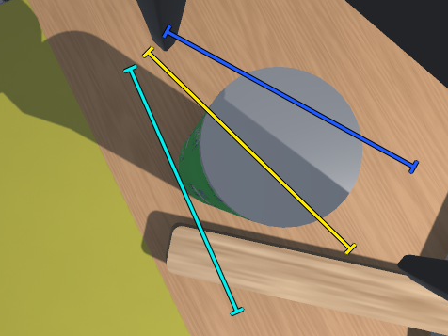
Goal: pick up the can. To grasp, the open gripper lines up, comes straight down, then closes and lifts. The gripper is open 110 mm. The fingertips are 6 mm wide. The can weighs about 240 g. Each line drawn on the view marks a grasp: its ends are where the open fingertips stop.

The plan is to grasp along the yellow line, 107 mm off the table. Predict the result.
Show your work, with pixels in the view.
Open fingertips: (148, 52) and (350, 248)
Way in: clear.
The fingers overlap it by 27 mm from their tips.
Width at the pads: 53 mm
Once gripped, the pads press on it head-on.
Weight: about 240 g
Center of mass: (238, 158), 3 mm horizontally from the middle of where it's gripped
The pads can hold that.
Answer: It's held firmly, and lifts cleanly.
